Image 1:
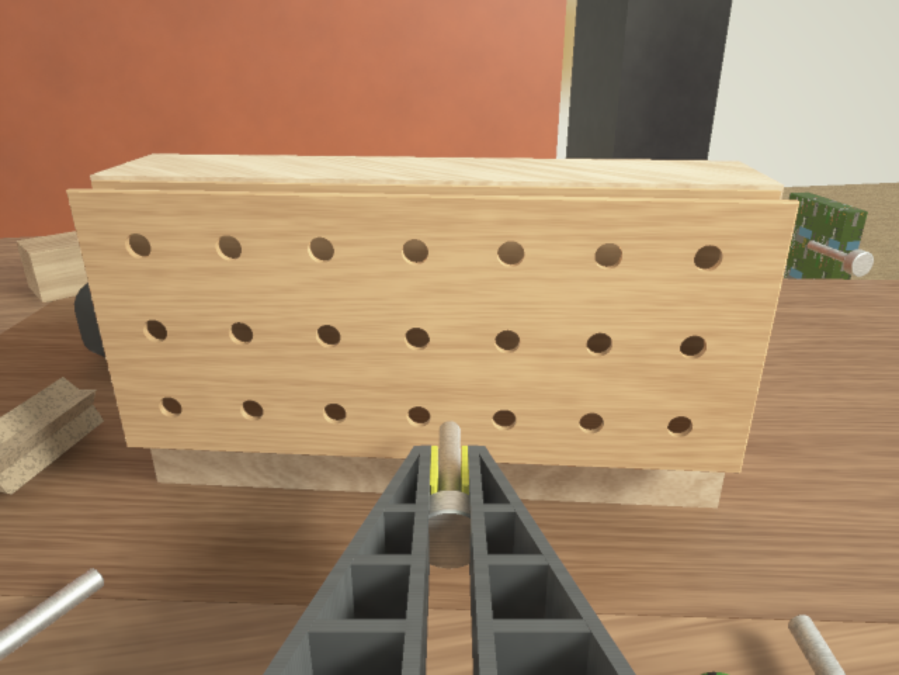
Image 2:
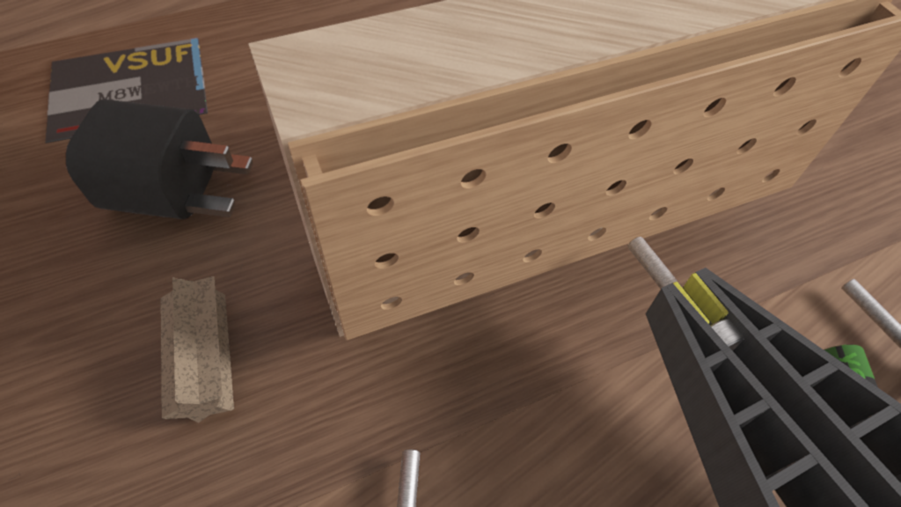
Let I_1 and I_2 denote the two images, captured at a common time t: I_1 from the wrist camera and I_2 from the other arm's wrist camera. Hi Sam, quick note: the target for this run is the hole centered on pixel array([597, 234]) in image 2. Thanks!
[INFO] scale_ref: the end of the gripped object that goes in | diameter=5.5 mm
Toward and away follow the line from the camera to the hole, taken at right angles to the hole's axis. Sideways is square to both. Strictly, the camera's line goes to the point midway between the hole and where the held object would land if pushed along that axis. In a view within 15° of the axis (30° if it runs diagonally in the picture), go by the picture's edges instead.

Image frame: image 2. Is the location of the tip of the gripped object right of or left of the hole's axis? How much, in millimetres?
8.3 mm right
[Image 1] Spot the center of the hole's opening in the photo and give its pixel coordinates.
x=418, y=416
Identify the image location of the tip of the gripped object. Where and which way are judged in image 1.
x=449, y=429
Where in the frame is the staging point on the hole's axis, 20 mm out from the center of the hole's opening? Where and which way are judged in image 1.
x=409, y=458
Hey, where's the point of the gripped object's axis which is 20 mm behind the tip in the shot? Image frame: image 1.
x=449, y=474
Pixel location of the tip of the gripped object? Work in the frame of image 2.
x=634, y=241
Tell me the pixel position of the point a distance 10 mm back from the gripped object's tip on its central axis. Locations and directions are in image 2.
x=653, y=265
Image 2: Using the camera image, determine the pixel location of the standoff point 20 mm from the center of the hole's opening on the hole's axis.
x=629, y=283
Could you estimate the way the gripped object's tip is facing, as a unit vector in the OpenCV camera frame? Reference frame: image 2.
[-0.44, -0.75, 0.49]
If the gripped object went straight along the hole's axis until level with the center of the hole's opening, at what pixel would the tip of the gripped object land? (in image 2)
x=622, y=224
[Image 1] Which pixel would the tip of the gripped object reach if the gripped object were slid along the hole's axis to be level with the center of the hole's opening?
x=451, y=414
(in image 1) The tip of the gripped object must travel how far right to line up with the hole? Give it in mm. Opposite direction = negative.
-8.7
